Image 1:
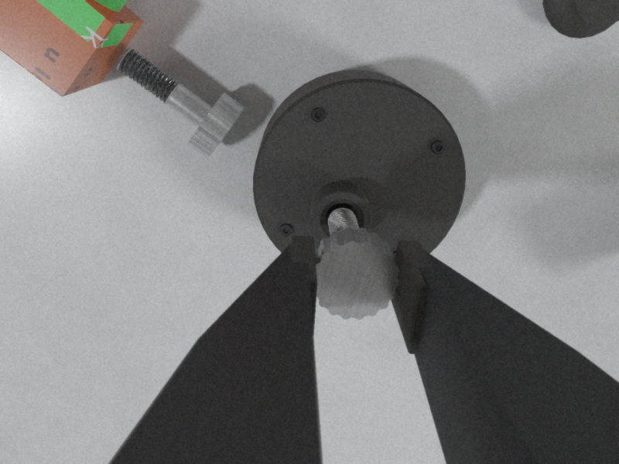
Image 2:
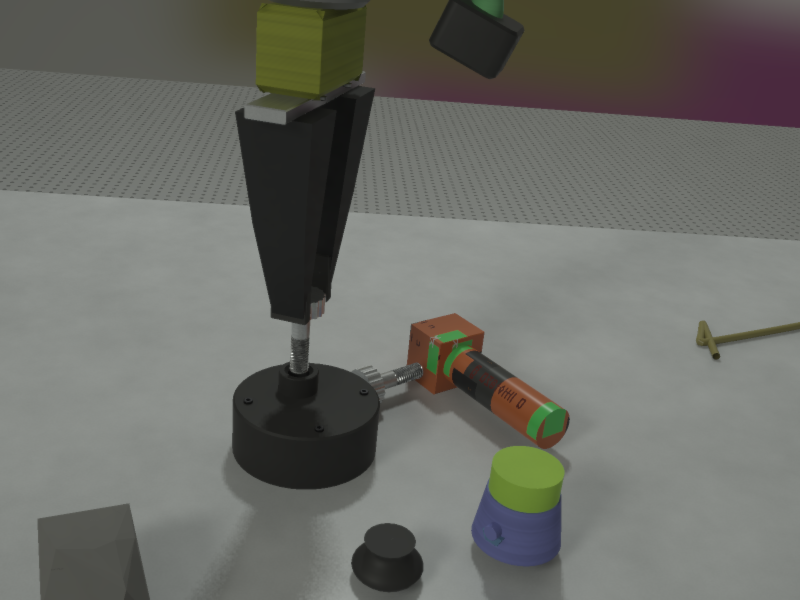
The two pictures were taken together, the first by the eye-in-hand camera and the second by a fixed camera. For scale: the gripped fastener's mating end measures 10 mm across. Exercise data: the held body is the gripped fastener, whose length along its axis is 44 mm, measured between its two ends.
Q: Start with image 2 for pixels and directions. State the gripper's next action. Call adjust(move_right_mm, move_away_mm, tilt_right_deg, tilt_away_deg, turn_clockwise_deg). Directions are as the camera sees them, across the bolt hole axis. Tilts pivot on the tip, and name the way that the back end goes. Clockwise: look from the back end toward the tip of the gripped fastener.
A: adjust(0.0, 0.0, 0, 0, 0)
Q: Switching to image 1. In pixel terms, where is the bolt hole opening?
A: x=342, y=220
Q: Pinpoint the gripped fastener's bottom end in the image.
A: x=342, y=220
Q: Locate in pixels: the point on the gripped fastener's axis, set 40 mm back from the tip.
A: x=354, y=273
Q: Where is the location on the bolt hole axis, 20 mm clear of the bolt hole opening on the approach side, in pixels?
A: x=347, y=243
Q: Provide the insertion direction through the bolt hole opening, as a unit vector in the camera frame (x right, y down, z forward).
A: [-0.03, -0.38, 0.93]
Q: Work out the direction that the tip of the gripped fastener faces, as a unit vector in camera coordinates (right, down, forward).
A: [-0.03, -0.38, 0.93]
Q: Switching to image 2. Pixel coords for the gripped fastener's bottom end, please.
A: x=298, y=369
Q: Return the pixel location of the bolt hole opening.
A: x=298, y=370
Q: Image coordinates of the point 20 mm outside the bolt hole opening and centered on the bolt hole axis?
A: x=300, y=336
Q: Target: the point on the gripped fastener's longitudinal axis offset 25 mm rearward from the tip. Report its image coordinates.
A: x=300, y=328
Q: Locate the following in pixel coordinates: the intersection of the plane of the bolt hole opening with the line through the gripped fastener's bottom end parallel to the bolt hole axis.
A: x=298, y=370
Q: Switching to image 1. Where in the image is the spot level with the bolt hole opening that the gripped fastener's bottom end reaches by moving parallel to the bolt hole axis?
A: x=342, y=220
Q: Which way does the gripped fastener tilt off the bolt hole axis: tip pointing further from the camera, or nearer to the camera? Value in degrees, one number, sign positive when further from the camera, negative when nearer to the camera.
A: 0.0
